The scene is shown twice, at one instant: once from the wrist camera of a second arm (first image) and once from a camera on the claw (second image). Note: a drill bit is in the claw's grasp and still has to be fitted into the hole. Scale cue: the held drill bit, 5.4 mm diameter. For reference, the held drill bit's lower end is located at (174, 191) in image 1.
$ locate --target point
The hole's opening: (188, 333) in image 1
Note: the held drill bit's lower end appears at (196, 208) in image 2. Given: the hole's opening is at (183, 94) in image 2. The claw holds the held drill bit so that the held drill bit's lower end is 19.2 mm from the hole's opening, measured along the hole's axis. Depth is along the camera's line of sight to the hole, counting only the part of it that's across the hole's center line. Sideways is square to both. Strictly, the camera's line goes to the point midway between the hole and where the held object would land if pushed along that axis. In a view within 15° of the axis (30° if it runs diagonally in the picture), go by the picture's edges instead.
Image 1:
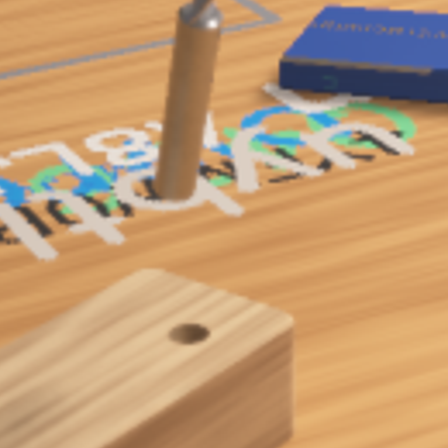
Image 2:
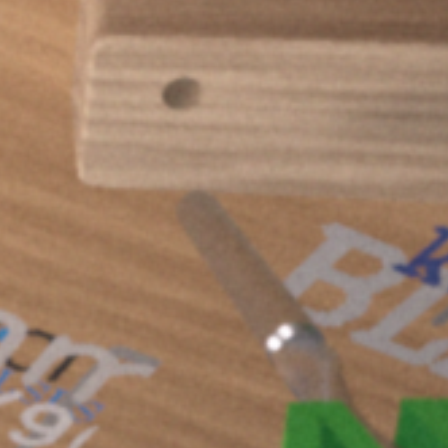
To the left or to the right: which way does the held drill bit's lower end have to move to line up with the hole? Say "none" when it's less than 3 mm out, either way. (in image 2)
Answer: none
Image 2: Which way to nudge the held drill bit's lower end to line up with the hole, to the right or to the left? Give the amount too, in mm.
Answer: Right, 2.1 mm
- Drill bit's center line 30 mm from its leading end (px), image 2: (312, 369)
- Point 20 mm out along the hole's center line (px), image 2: (211, 196)
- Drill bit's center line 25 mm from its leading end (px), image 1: (198, 29)
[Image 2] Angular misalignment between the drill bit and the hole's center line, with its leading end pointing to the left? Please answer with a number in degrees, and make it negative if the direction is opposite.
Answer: 12
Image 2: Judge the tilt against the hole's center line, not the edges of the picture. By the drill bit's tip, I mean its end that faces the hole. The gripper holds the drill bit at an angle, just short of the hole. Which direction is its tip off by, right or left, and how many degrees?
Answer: Left, 12 degrees
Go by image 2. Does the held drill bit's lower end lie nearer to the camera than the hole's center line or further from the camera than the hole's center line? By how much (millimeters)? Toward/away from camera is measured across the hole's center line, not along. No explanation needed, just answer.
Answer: Further, 2.2 mm
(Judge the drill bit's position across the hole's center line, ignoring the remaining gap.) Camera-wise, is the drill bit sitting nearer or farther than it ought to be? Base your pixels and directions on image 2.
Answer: farther
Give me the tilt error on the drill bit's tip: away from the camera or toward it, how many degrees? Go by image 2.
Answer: Away from the camera, 14°
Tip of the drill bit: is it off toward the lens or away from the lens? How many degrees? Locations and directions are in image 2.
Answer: Away from the lens, 14°
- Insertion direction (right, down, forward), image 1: [0.06, 0.85, 0.52]
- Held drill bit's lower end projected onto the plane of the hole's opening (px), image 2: (171, 109)
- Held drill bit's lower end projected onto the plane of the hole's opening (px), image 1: (178, 324)
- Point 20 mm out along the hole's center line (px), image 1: (184, 194)
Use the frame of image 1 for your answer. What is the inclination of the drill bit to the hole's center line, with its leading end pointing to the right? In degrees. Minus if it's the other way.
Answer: -8
